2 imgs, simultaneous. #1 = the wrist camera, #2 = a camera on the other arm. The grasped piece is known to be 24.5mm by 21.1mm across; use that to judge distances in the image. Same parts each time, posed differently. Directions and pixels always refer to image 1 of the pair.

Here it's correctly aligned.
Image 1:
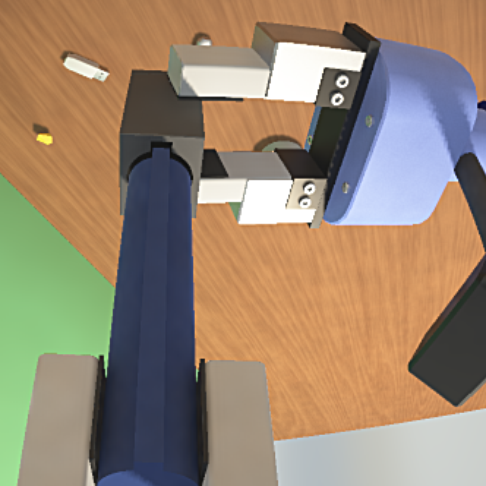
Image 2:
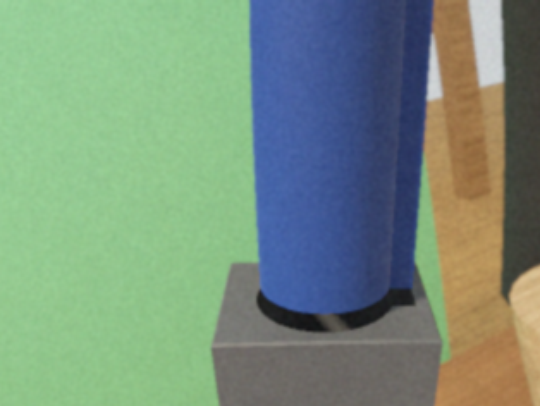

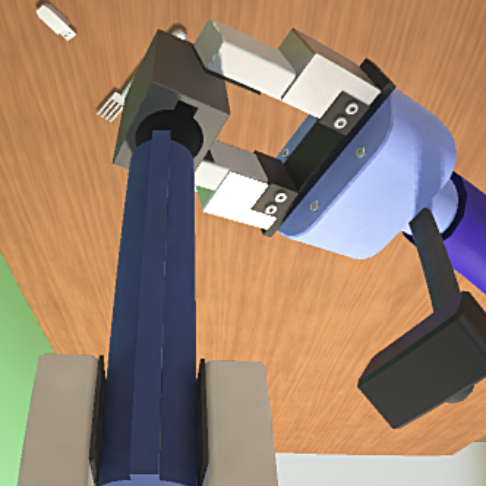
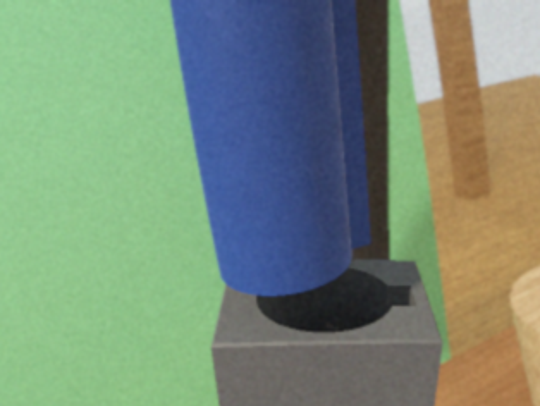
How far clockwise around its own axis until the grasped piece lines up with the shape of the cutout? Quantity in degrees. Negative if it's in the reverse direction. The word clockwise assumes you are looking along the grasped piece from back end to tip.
24
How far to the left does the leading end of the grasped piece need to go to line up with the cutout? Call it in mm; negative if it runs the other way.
-2.1

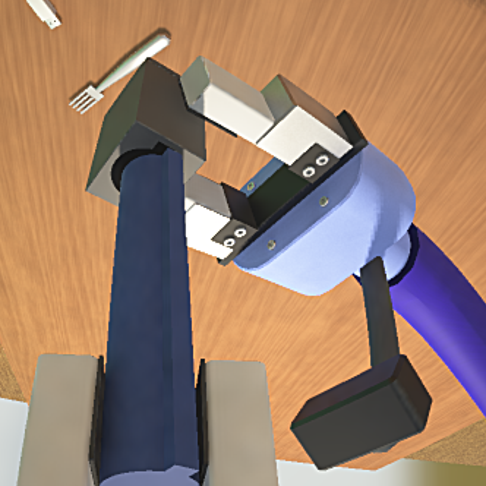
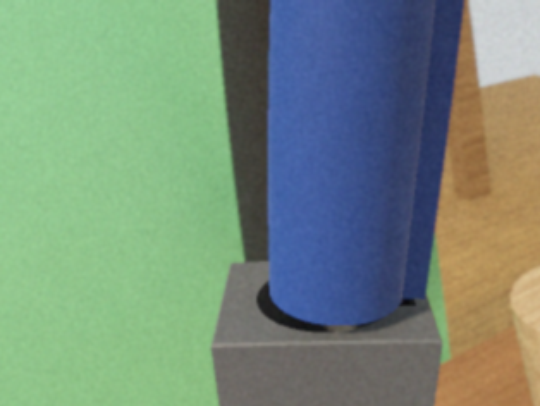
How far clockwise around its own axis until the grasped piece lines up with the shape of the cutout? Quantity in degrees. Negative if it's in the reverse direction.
1
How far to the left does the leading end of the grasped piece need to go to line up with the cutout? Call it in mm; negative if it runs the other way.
3.2
